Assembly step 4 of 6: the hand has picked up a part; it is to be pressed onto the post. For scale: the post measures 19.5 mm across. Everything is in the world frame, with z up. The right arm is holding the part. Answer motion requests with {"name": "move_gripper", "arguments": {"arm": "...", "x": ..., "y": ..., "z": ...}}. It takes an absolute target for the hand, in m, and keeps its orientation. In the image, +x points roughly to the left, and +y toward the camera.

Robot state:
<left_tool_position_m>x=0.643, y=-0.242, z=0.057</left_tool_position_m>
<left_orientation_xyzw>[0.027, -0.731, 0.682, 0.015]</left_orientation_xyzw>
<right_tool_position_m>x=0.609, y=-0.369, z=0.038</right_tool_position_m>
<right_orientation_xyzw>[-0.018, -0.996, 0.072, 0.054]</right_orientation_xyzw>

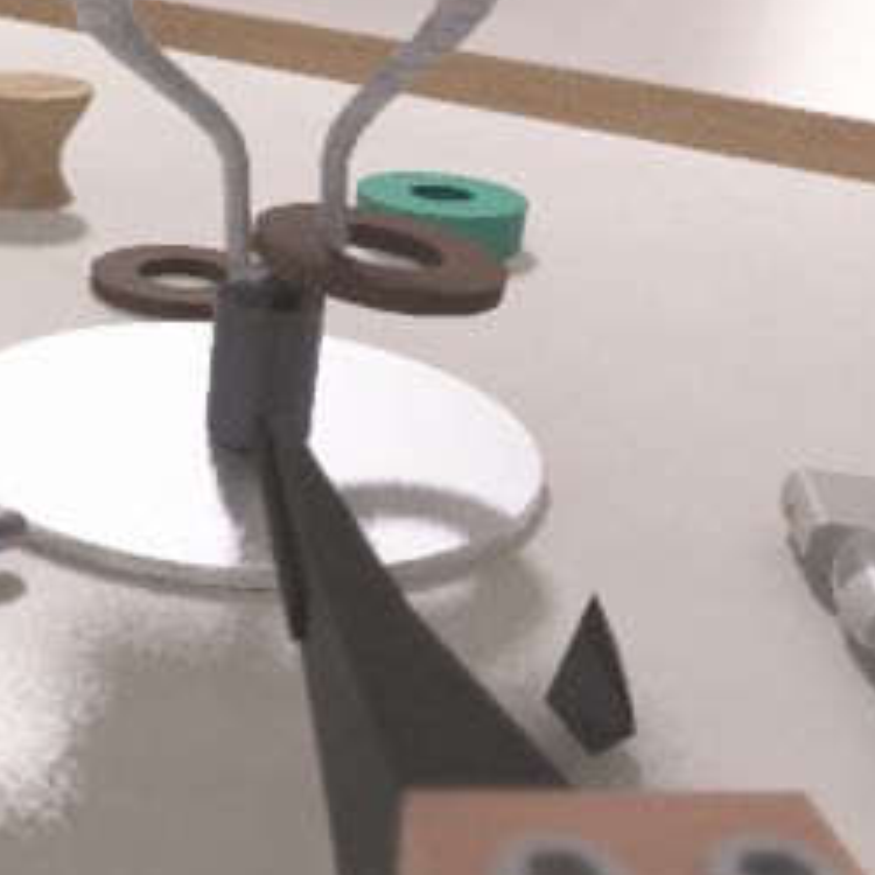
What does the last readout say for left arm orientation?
[0.027, -0.731, 0.682, 0.015]
